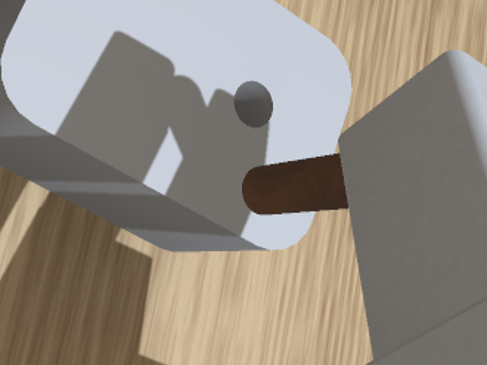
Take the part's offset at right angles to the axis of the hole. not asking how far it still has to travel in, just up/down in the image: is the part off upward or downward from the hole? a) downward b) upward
a

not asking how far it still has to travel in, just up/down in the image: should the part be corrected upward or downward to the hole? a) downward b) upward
b

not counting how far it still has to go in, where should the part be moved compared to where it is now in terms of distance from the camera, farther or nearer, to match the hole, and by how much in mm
farther, 9.7 mm

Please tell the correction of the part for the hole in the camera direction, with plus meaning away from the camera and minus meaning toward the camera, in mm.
+9.7 mm
